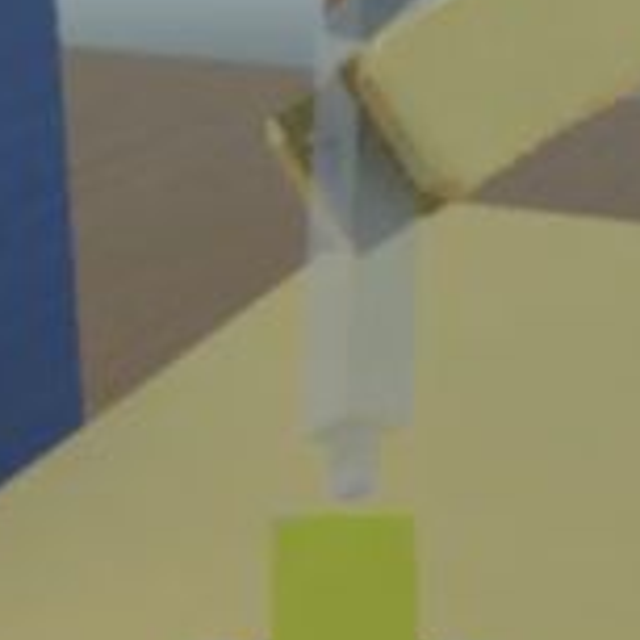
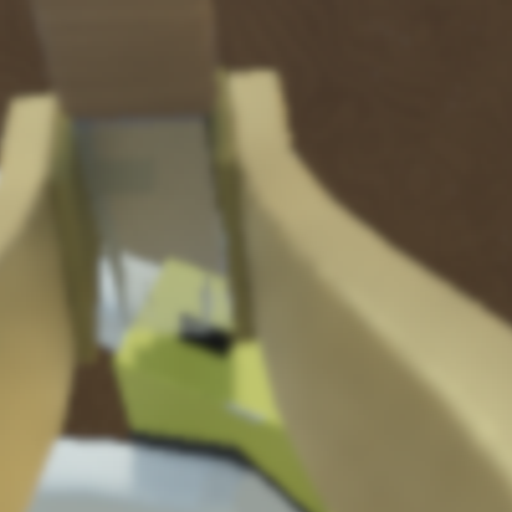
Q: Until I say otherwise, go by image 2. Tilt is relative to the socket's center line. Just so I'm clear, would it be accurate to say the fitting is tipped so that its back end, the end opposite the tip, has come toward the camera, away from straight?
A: Yes

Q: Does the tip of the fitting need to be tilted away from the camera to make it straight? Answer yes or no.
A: no

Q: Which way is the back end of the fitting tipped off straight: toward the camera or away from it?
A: The back end is tipped toward the camera.

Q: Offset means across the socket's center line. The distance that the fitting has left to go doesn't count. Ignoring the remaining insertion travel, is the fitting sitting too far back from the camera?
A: Yes.

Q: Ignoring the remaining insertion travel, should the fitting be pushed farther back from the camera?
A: No.

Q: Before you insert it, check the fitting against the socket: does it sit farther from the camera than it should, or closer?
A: Farther

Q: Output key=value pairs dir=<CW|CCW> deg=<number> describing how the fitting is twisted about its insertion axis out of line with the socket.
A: dir=CCW deg=25.2

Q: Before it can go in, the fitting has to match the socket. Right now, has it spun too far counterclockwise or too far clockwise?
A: counterclockwise

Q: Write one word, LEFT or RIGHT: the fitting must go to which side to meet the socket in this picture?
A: RIGHT
